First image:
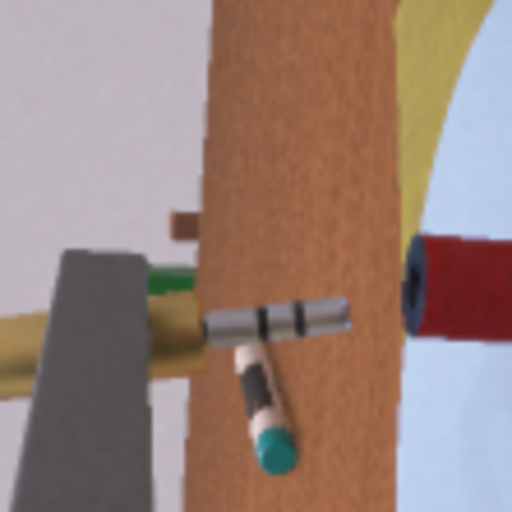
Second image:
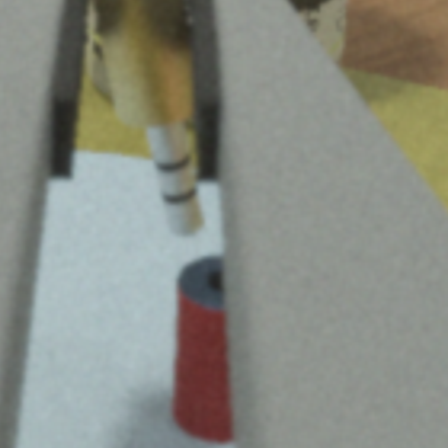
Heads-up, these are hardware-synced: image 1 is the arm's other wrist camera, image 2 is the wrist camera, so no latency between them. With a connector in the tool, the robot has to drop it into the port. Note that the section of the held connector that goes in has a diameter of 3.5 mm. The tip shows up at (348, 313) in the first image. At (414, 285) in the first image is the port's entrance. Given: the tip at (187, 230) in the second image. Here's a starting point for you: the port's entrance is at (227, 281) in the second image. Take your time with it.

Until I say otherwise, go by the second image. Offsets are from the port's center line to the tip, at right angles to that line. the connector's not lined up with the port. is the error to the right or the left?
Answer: to the left

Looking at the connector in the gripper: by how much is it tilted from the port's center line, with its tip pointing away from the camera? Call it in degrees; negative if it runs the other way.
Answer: 3.4
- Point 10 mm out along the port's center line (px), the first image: (309, 278)
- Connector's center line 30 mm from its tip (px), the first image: (40, 353)
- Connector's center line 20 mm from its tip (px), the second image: (148, 47)
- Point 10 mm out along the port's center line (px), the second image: (232, 190)
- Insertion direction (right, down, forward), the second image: [-0.05, 0.95, 0.31]
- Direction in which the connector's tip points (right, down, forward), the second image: [0.17, 0.92, 0.36]
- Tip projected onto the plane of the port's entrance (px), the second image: (185, 281)
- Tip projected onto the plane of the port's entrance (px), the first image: (405, 316)

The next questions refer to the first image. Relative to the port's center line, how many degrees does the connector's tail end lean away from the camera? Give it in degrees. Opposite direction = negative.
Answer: 6.8

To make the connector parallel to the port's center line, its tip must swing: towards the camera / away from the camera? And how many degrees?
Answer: Away, 6.8 degrees
